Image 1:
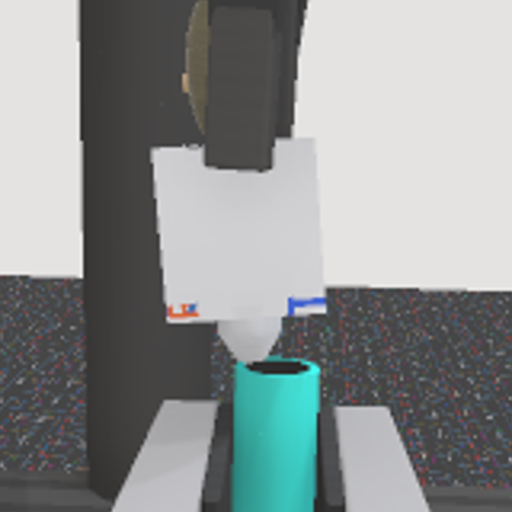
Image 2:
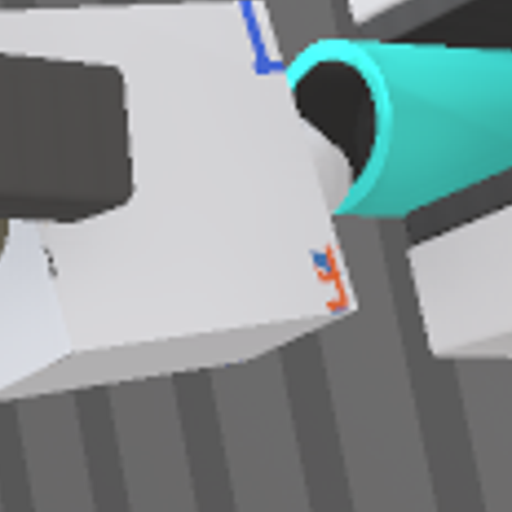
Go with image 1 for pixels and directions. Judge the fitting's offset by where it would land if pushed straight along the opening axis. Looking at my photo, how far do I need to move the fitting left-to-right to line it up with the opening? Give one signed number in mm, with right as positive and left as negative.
+4 mm
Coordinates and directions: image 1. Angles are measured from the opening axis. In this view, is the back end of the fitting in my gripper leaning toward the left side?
Yes
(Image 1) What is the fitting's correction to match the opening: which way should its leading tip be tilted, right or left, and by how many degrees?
Left, 5.8 degrees
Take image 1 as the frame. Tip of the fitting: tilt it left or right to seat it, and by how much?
Left by 5.8°
